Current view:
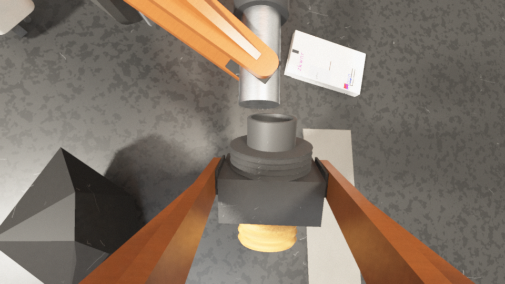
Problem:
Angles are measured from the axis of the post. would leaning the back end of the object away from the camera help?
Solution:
no
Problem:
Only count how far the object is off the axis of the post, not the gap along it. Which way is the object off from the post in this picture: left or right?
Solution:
right
